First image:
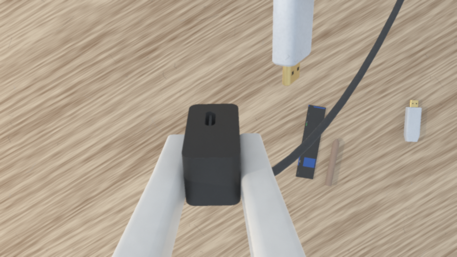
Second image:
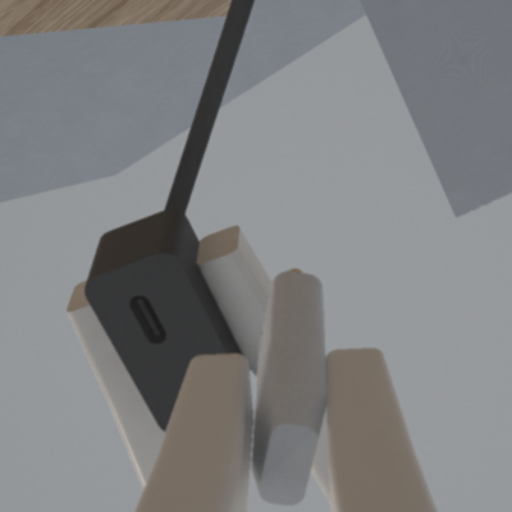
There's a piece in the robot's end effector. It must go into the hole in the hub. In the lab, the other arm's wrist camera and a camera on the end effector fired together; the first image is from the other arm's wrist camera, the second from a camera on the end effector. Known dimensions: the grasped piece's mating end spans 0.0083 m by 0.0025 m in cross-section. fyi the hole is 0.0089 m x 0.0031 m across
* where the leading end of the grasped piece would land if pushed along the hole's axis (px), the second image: (290, 258)
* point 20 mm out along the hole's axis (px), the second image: (134, 391)
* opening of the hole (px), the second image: (148, 320)
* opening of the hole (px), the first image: (210, 118)

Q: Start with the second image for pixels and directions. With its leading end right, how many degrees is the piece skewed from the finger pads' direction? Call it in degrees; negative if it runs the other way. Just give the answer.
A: 0

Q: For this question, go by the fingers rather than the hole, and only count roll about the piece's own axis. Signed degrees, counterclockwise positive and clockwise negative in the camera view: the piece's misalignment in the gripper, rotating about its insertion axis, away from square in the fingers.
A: -14°
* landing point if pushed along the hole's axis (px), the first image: (288, 114)

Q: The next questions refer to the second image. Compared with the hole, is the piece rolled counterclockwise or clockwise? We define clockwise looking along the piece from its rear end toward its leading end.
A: clockwise
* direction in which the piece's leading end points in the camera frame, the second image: [-0.02, -0.50, 0.86]

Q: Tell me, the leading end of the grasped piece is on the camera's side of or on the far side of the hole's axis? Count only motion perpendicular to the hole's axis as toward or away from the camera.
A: camera's side

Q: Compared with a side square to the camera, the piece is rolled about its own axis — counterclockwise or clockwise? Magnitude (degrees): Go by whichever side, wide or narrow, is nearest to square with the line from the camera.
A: 10 degrees clockwise

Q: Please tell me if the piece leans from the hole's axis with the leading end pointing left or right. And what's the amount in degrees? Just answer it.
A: 1 degree right
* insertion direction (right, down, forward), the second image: [-0.04, -0.51, 0.86]
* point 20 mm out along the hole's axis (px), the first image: (207, 54)
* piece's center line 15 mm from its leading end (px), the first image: (293, 29)
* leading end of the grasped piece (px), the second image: (291, 293)
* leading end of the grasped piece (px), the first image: (290, 80)
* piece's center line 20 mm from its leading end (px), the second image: (289, 368)

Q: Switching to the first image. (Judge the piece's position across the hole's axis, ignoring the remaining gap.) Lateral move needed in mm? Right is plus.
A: -24 mm

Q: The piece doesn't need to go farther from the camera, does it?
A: No, it doesn't.

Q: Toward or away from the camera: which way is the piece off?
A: Away from the camera
